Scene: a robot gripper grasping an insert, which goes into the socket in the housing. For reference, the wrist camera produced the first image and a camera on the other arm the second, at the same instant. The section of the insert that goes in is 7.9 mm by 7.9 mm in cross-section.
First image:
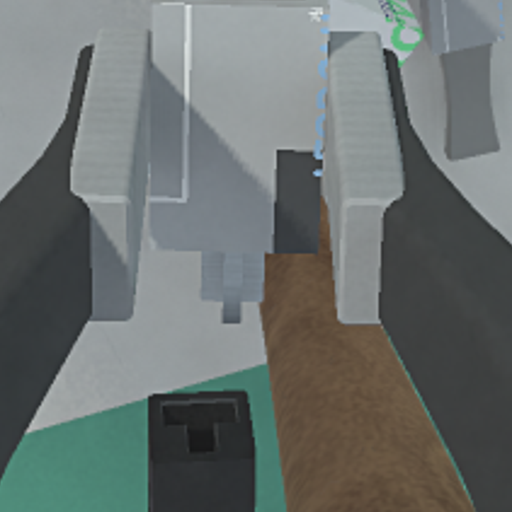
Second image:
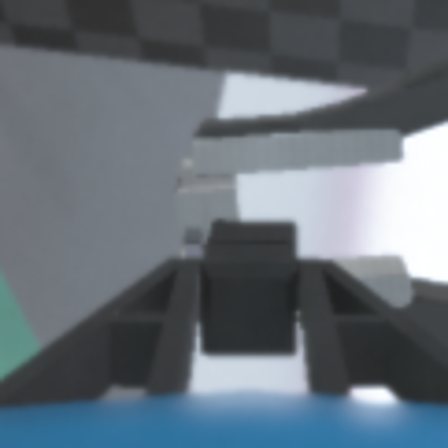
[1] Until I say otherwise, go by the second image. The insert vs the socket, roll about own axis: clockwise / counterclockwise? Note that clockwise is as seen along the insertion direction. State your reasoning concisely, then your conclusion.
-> Across its tip, its midline runs from x=184, y=268 to x=234, y=263
Matched to the socket, that would run from x=184, y=265 to x=234, y=266
So it's rolled about 5° clockwise
Answer: Clockwise

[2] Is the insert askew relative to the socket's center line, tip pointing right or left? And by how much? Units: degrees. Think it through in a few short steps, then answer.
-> Tip at x=209, y=265
50 mm back along its center line: x=215, y=200
If it were straight, that would be at x=225, y=196
The difference has a component of 9.8 px left
At about 4.92 px/mm, that's 9.8 / 4.92 = 2.0 mm
Its rear end leans asin(2.0 / 50) = 2° that way, so its tip points right
Answer: Right, 2°

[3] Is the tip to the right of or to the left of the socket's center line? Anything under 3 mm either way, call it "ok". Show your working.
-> Tip at x=209, y=265, socket at x=253, y=261
Gap along the axis ≈ 11.9 mm
Pushed straight in, it lands at x=204, y=288
Its miss has a component of 44.6 px left
Scale that way ≈ 6.73 px/mm
Offset = 44.6 / 6.73 = 6.6 mm
Answer: Left

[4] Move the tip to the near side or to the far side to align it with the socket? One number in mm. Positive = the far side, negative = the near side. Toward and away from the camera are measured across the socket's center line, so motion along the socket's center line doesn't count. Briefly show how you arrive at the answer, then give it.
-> The second image: tip at x=209, y=265, socket at x=253, y=261
The first image: tip at x=231, y=306, socket at x=200, y=425
Let g be the gap along the axis, d the offset away from the second image's camera, and s the offset to the right in the second image
s ≈ -6.6 mm
In the second image it looks -1.4 mm out along the axis: 0.28 g - 0.96 d - 0.07 s = -1.4
In the first image it looks 14.0 mm out along the axis: 0.77 g + 0.14 d - 0.62 s = 14.0
Solving: g = 11.9 mm, d = 5.4 mm
Answer: -5.4

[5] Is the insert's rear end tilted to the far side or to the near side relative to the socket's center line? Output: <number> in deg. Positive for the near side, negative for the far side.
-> -1
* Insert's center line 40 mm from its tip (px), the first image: x=240, y=11
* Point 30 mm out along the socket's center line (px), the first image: x=201, y=215
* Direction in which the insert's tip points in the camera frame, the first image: [-0.03, 0.96, 0.30]
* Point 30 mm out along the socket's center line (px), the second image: x=258, y=213
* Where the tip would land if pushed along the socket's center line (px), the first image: x=230, y=385
